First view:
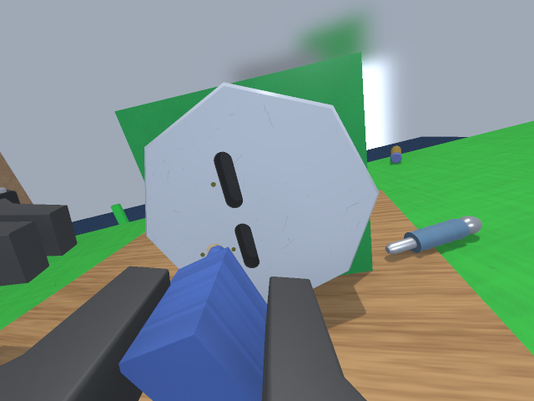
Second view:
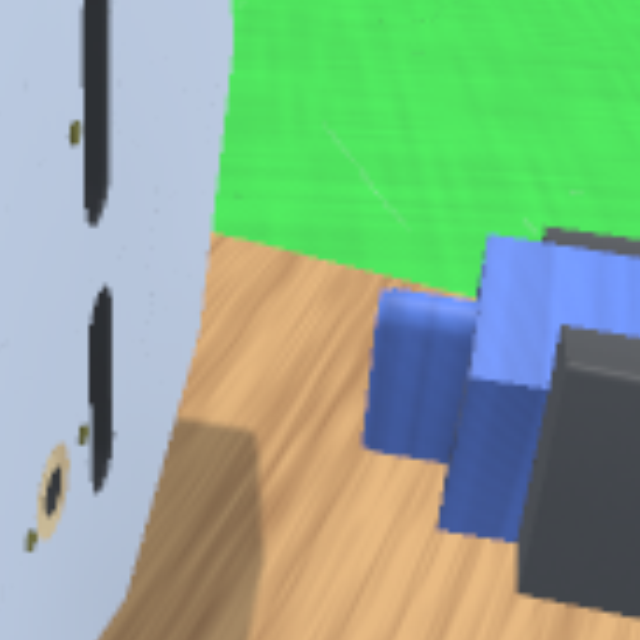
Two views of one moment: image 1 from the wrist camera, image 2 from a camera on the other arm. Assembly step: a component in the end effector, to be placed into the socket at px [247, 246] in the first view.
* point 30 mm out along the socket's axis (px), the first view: (235, 298)
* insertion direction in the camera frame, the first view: [0.02, -0.34, 0.94]
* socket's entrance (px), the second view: (101, 393)

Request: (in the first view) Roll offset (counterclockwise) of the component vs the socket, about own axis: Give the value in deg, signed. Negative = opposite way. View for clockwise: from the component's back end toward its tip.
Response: +16

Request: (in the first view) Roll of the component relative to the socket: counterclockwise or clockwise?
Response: counterclockwise
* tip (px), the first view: (231, 270)

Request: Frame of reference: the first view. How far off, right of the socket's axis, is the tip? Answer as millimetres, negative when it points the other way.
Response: -3.6

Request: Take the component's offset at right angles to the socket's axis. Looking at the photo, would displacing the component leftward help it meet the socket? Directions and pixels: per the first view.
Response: No
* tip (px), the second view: (371, 372)
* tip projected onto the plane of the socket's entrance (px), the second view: (100, 328)
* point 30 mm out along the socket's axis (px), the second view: (407, 445)

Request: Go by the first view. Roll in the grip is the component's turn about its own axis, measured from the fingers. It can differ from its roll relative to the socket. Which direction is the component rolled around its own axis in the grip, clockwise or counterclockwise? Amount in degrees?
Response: counterclockwise, 32°
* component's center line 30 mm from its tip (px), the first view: (199, 374)
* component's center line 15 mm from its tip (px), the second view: (533, 398)
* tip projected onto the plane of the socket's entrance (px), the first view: (243, 232)
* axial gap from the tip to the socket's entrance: 25.7 mm

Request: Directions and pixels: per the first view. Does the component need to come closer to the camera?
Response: No.

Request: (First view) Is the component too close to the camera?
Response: Yes.

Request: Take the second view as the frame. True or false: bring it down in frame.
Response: True
